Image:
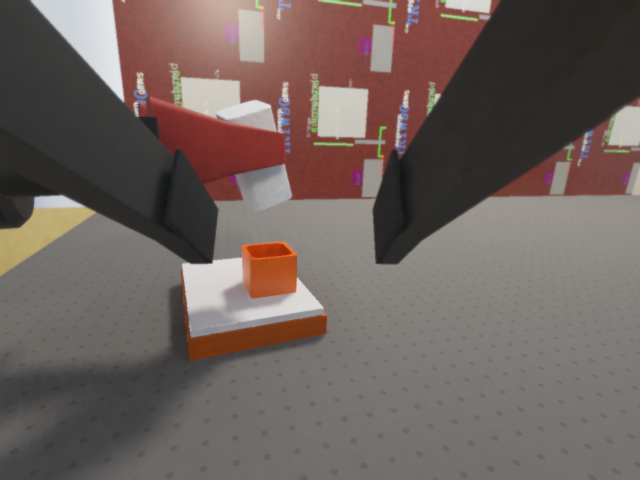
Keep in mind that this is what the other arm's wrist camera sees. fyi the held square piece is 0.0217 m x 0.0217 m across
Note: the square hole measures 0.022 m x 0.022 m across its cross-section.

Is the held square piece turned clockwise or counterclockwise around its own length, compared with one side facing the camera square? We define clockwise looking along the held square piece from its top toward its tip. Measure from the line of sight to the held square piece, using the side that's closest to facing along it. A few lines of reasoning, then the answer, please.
Across its tip, its midline runs from (249, 205) to (284, 191)
Square to the camera, that would run from (248, 203) to (286, 193)
So it's rolled about 16° counterclockwise
So: Counterclockwise
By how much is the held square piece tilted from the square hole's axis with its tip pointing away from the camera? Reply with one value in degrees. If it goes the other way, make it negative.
+16
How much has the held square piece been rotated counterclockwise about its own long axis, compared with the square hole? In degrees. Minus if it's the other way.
+7
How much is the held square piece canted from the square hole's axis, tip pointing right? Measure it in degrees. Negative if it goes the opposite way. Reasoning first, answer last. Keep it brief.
Tip at (267, 198)
30 mm back along its center line: (252, 144)
If it were straight, that would be at (266, 139)
The difference has a component of 14.5 px left
At about 2.06 px/mm, that's 14.5 / 2.06 = 7.0 mm
Its top leans asin(7.0 / 30) = 13° that way, so its tip points right
So: +13
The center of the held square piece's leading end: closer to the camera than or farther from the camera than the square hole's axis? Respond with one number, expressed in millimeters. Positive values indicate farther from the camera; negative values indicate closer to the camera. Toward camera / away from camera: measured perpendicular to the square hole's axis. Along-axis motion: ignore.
+1.1
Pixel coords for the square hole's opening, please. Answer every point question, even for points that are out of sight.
(268, 250)
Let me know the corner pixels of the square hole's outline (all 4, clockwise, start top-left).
(244, 245), (282, 242), (294, 254), (253, 258)
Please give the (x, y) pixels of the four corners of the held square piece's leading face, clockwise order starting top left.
(242, 199), (276, 185), (293, 197), (256, 213)
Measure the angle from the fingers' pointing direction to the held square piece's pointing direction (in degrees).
71°
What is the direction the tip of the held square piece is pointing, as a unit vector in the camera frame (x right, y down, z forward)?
[0.16, 0.81, 0.56]
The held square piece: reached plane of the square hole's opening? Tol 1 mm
No
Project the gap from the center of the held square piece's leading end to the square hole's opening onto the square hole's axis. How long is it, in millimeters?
28.4 mm
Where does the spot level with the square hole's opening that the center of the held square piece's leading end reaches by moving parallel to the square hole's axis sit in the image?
(268, 249)
